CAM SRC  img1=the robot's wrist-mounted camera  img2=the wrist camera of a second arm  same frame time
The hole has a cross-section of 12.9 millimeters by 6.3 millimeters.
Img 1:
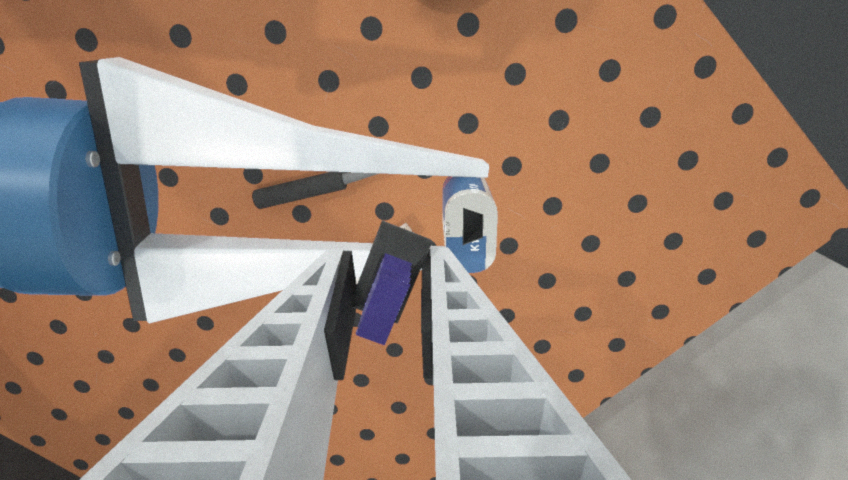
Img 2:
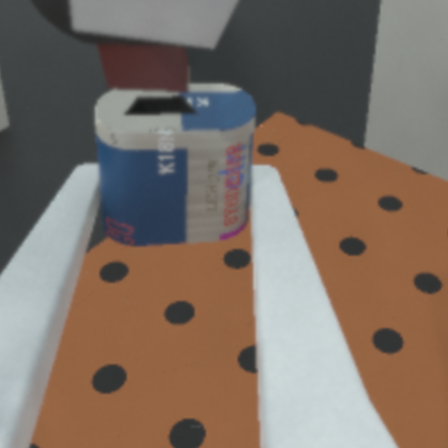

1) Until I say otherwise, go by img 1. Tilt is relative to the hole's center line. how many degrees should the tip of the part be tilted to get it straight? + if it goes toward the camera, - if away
+9.8°
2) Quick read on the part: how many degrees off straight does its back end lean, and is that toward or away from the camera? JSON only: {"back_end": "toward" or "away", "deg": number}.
{"back_end": "toward", "deg": 9.8}
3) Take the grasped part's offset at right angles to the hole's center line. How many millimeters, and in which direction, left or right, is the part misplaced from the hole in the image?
25 mm, left
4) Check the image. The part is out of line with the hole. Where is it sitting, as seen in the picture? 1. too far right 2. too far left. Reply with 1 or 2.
2
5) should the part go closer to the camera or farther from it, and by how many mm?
farther from the camera, 2 mm
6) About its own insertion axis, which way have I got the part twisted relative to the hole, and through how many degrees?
Clockwise, through 23.5 degrees.
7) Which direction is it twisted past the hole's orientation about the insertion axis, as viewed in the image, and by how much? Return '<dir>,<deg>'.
clockwise,23.5
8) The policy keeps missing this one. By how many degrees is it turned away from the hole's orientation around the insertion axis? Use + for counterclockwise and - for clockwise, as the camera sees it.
-23.5°
